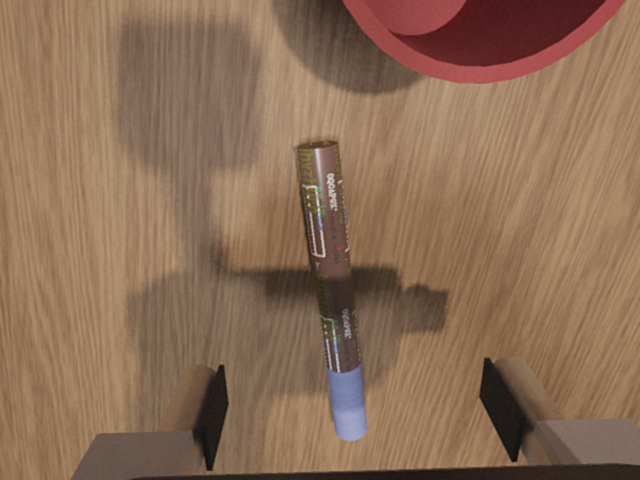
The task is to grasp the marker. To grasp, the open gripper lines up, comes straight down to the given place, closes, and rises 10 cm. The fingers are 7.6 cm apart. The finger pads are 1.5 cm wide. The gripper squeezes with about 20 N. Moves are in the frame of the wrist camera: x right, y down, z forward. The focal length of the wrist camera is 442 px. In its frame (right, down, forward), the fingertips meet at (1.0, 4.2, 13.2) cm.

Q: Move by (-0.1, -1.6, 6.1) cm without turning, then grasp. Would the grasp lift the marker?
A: Yes
